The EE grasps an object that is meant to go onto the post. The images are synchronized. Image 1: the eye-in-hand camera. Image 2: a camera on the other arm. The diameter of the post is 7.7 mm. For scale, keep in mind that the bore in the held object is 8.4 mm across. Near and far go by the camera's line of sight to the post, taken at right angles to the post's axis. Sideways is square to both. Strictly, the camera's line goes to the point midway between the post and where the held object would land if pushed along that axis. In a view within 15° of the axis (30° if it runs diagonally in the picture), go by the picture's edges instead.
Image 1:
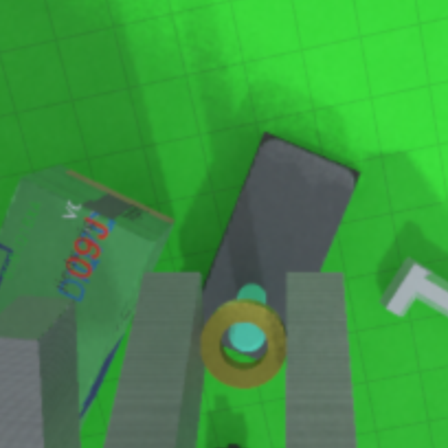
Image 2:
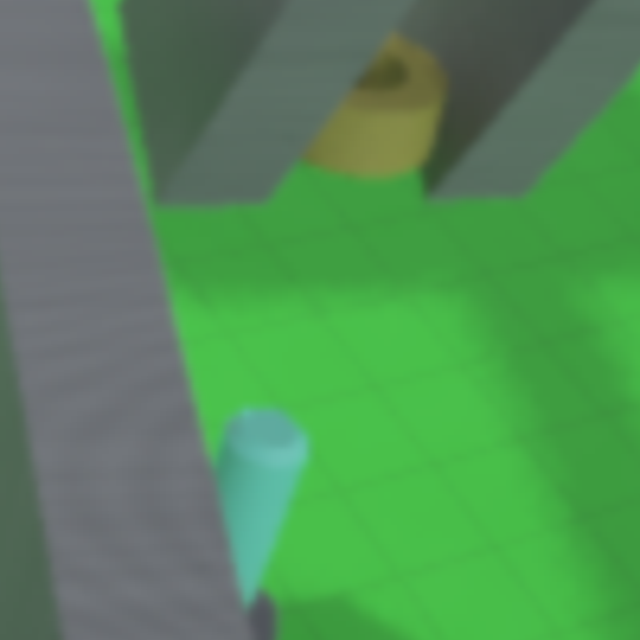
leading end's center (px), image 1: (245, 339)
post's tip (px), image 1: (247, 335)
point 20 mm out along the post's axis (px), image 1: (244, 354)
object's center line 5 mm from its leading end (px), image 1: (243, 345)
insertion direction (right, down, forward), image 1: [-0.03, -0.19, 0.98]
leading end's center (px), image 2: (342, 128)
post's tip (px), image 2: (269, 428)
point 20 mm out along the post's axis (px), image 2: (331, 243)
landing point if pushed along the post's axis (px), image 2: (258, 395)
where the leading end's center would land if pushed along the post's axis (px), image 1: (249, 314)
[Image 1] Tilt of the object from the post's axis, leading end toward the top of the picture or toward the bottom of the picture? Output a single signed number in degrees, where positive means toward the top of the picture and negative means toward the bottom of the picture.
-1
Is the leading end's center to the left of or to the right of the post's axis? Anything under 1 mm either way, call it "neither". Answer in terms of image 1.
neither
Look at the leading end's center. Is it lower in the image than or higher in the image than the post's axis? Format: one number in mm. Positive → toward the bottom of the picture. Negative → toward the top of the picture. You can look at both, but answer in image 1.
-4.5
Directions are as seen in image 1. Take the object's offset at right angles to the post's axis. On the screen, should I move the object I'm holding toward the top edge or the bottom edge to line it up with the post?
bottom
